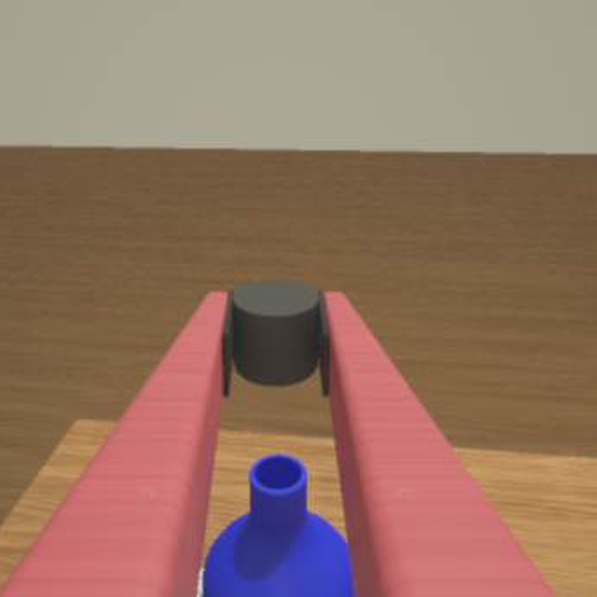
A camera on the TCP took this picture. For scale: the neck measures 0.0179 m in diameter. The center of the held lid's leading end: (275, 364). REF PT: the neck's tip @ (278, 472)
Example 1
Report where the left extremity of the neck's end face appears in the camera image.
(249, 473)

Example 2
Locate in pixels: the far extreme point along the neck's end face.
(277, 453)

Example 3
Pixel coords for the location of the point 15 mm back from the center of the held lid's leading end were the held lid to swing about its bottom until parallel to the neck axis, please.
(275, 313)

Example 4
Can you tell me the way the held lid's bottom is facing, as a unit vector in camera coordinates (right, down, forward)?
[0.00, 0.97, 0.25]

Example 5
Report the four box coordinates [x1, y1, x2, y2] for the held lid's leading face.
[234, 343, 317, 387]

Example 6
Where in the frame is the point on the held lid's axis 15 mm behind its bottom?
(275, 313)

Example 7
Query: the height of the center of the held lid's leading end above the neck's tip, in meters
0.0444 m

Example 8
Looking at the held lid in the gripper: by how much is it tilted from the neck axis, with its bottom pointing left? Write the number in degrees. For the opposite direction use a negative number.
1

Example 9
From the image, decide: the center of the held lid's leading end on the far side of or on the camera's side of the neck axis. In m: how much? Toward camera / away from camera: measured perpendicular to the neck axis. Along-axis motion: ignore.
camera's side, 0.0122 m

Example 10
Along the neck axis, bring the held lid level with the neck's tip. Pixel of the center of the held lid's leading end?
(278, 502)
